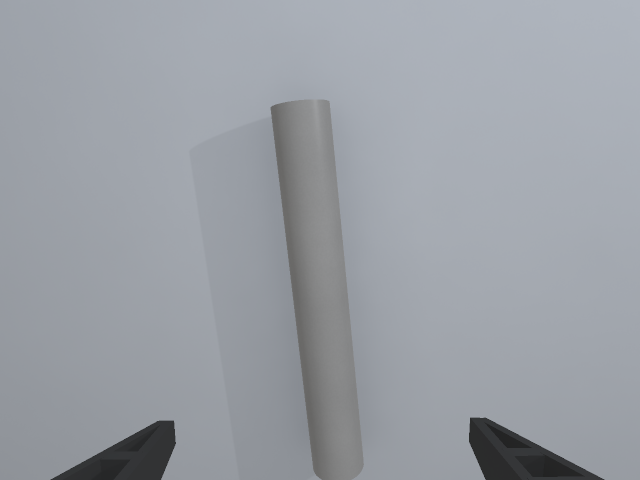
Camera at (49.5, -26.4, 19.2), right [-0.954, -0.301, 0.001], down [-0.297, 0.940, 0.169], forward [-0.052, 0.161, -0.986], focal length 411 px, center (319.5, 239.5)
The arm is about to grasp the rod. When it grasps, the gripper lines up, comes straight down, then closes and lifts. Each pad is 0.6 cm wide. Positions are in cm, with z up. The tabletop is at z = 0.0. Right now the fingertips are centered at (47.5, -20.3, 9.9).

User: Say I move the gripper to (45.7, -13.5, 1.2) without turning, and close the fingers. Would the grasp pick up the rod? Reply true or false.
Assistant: true

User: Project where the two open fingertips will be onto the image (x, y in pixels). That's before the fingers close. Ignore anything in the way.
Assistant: (240, 452) and (390, 450)

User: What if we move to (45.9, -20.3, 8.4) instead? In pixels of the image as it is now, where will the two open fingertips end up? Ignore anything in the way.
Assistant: (250, 415) and (506, 413)

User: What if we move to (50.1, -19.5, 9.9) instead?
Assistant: (65, 433) and (359, 430)

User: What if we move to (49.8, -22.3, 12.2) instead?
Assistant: (36, 384) and (436, 381)

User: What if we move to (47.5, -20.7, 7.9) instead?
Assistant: (201, 379) and (448, 376)

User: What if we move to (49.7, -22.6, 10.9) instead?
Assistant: (85, 343) and (427, 339)

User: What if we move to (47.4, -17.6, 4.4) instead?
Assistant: (211, 404) and (397, 403)
